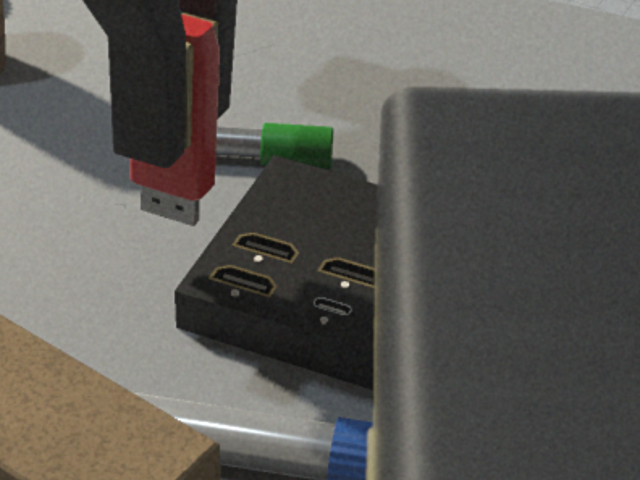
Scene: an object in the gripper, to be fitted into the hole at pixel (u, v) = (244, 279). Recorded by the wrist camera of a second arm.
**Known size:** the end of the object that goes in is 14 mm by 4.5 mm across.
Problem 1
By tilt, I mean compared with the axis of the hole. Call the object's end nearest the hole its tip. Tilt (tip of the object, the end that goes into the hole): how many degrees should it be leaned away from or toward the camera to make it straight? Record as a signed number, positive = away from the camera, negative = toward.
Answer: 5°

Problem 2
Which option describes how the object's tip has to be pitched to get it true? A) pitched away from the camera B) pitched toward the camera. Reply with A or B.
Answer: A

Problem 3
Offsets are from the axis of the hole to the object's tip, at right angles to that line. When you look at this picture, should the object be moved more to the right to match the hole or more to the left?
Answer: right

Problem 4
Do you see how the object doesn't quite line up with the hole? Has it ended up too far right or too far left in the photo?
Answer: It's ended up too far left.

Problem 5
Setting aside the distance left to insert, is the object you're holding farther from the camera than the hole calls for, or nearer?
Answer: Farther

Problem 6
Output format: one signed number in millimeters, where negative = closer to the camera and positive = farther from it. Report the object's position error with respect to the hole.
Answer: 8.6

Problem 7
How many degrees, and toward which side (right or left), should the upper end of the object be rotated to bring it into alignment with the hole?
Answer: 3° to the left
